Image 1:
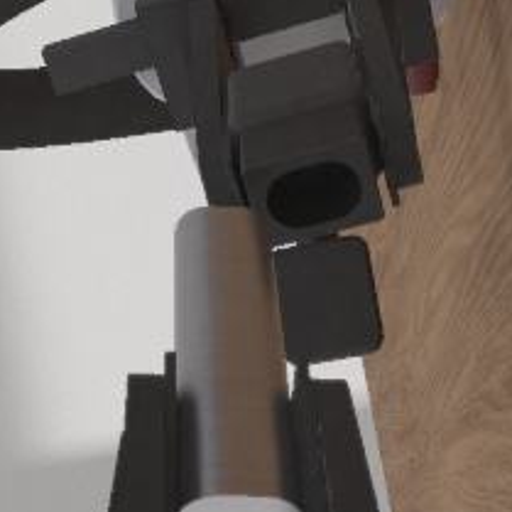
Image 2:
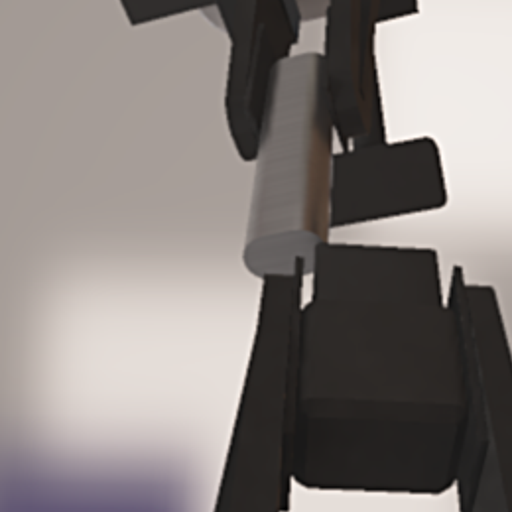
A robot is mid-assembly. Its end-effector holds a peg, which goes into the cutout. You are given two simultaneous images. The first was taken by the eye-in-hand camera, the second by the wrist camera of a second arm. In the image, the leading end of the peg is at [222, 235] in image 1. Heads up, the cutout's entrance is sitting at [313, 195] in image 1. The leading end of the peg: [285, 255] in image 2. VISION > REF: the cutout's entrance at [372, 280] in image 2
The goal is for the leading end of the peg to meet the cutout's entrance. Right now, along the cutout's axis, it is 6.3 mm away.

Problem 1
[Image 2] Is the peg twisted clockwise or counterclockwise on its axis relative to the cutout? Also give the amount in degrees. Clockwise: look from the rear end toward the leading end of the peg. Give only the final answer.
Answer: clockwise, 20°

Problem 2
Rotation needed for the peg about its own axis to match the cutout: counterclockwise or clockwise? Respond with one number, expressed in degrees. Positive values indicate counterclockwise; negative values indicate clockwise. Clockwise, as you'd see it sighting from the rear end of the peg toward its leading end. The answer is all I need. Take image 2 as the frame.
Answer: 20

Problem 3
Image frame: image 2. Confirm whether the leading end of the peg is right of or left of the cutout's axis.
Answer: left

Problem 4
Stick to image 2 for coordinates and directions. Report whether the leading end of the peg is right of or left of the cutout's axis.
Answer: left

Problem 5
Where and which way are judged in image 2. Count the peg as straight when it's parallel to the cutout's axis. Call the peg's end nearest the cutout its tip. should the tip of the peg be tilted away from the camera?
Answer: no

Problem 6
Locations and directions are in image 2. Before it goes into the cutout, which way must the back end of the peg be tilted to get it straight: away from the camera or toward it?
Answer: The back end must be tilted 3° away from the camera.

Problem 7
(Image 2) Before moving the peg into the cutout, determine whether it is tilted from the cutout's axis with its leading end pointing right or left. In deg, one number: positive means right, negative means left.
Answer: -1
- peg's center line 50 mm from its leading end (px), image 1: [235, 461]
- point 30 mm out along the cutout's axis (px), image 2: [369, 180]
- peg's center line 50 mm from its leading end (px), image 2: [300, 101]
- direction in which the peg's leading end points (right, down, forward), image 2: [-0.01, 0.66, -0.75]
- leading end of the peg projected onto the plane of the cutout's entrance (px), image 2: [283, 279]
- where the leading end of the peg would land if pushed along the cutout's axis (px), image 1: [221, 215]
